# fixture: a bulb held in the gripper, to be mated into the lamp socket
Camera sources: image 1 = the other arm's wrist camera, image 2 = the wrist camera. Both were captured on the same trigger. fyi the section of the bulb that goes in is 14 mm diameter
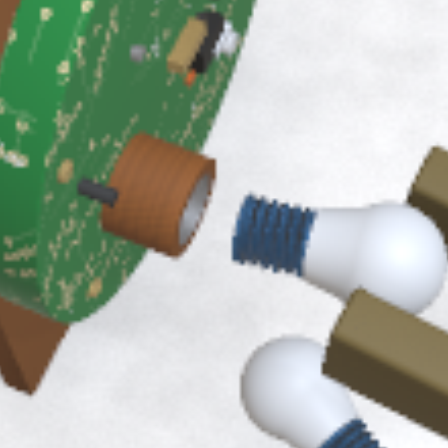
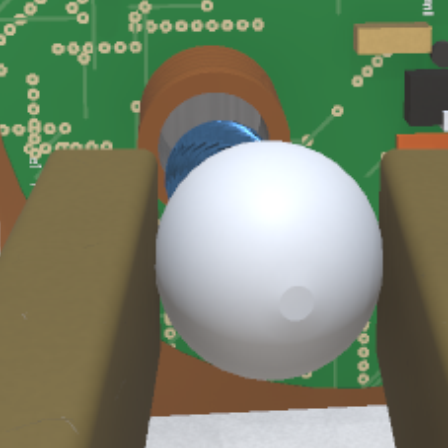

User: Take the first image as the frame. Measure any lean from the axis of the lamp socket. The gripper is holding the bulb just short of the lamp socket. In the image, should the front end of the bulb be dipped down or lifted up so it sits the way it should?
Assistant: up

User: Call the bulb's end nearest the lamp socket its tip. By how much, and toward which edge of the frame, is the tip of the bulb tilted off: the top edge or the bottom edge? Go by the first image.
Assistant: 8° toward the bottom edge

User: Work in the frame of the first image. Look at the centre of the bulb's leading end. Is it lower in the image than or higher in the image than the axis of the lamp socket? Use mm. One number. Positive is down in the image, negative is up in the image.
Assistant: 0
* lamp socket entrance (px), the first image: (194, 209)
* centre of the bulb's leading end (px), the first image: (241, 227)
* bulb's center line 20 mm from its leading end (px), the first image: (343, 251)
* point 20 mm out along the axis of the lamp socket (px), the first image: (291, 247)
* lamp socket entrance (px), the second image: (214, 146)
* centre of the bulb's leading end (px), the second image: (218, 172)
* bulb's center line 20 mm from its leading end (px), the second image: (250, 227)
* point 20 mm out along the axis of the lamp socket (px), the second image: (222, 203)
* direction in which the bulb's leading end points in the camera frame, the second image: [-0.21, -0.08, 0.97]
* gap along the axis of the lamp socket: 10 mm
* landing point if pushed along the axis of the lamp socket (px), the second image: (214, 146)
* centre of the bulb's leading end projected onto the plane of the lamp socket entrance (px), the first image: (194, 209)

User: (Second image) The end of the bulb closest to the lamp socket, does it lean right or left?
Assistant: It leans left.
